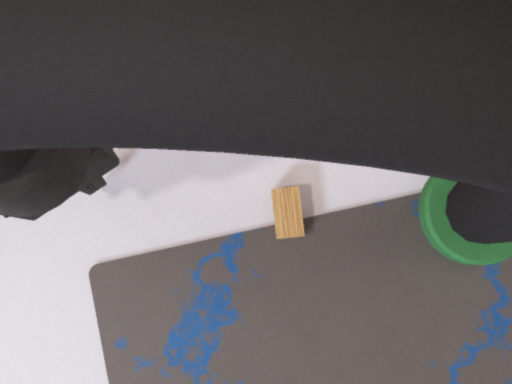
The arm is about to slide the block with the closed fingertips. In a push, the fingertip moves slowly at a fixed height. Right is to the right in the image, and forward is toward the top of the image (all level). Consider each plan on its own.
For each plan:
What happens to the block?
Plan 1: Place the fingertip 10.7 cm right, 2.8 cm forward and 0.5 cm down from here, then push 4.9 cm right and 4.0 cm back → It slides, and turns clockwise by about 15° (seen from above).
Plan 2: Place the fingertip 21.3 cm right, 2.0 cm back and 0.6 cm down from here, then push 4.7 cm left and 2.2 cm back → It slides, and turns clockwise by about 30° (seen from above).
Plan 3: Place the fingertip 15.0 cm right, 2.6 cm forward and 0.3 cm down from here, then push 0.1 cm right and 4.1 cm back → It slides, and turns counterclockwise by about 30° (seen from above).
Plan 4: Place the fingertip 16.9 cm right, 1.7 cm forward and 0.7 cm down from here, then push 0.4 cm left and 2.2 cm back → It slides along with almost no turn.
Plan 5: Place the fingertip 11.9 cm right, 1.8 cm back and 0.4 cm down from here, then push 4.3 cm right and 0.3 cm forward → It slides, and turns clockwise by about 50° (seen from above).
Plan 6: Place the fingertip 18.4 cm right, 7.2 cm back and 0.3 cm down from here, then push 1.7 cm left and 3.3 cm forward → It slides along with almost no turn.
